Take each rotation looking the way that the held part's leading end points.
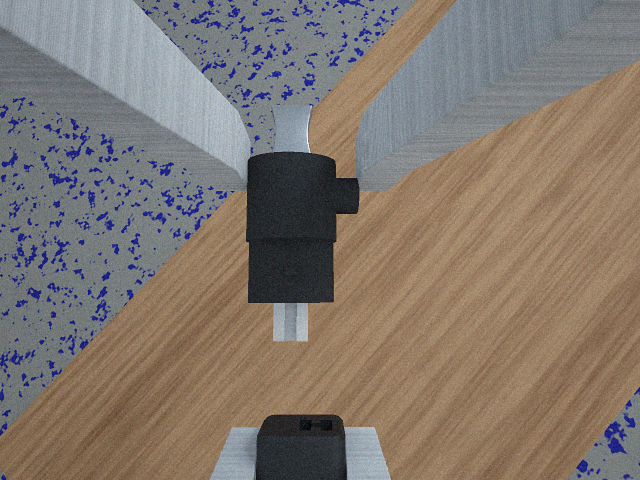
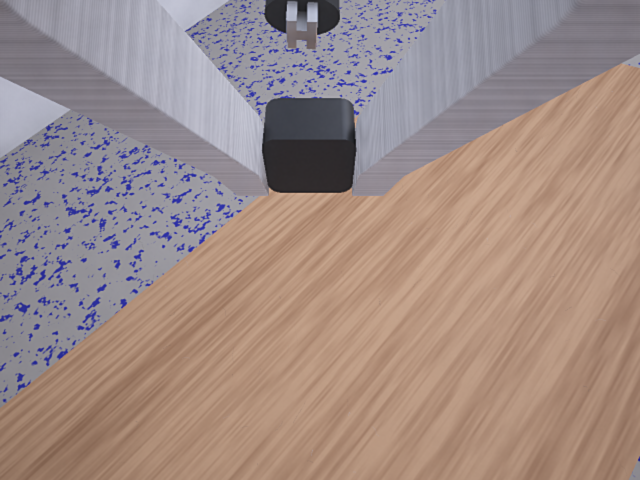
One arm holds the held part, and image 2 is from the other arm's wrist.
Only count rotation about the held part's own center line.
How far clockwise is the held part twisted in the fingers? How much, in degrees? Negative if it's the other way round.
-2
